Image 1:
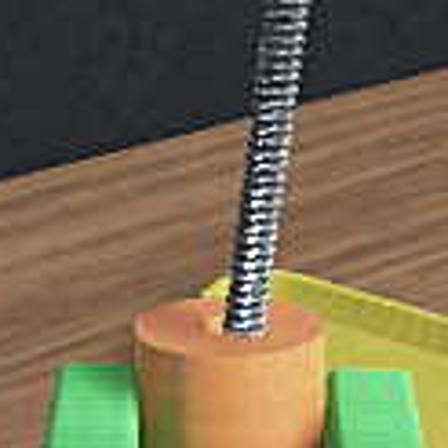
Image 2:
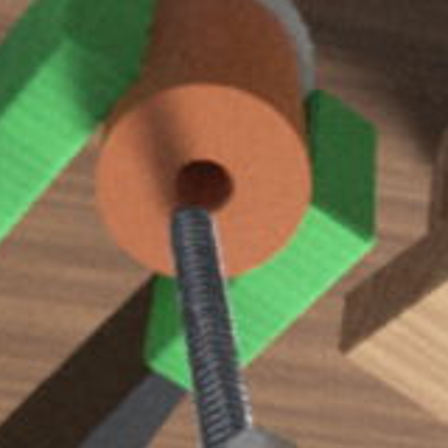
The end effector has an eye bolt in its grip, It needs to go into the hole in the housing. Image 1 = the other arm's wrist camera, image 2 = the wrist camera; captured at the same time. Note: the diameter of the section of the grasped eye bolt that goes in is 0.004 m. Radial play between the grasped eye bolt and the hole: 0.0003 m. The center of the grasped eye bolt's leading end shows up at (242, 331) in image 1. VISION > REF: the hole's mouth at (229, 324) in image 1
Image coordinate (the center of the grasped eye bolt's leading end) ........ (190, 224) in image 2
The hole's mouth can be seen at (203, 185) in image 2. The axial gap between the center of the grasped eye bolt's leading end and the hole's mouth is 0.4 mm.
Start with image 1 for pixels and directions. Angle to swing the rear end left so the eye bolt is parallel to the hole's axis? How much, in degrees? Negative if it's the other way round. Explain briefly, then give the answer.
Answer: Tip at (242, 331)
20 mm back along its center line: (271, 117)
If it were straight, that would be at (239, 114)
The difference has a component of 32.3 px right
At about 11.52 px/mm, that's 32.3 / 11.52 = 2.8 mm
Its rear end leans asin(2.8 / 20) = 8° that way, so its tip points left
Answer: 8

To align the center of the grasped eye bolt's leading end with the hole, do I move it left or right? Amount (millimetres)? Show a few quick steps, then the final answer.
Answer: Tip at (242, 331), hole at (229, 324)
Gap along the axis ≈ 0.4 mm
Pushed straight in, it lands at (242, 336)
Its miss has a component of 12.8 px right
Scale that way ≈ 10.87 px/mm
Offset = 12.8 / 10.87 = 1.2 mm
Answer: Left, 1.2 mm

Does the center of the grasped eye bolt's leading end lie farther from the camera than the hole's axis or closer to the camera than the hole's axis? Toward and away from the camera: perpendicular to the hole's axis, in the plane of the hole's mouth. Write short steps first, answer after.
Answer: Image 1: tip at (242, 331), hole at (229, 324)
Image 2: tip at (190, 224), hole at (203, 185)
Let g be the gap along the axis, d the offset away from image 1's camera, and s the offset to the right in image 1
s ≈ 1.2 mm
In image 1 it looks -0.7 mm out along the axis: 0.95 g + 0.32 d = -0.7
In image 2 it looks 3.2 mm out along the axis: 0.42 g - 0.73 d + 0.54 s = 3.2
Solving: g = 0.4 mm, d = -3.3 mm
Answer: Closer

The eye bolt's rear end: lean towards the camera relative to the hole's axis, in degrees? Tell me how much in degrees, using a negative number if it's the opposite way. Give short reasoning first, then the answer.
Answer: If it were straight, the eye bolt would be seen about 71° from end-on
It's seen about 70° from end-on
Its rear end leans 71 - 70 = 1° closer to the camera, so its tip points farther from the camera
Answer: 1
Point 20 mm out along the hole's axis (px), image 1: (226, 112)
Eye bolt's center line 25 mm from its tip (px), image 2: (221, 407)
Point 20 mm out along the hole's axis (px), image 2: (201, 302)
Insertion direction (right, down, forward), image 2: [0.00, -0.51, 0.86]
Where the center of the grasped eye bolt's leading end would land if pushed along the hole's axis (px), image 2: (190, 221)

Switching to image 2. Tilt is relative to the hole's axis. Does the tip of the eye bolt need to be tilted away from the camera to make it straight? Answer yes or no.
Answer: yes

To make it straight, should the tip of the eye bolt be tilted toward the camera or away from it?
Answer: The tip should be tilted 6° away from the camera.
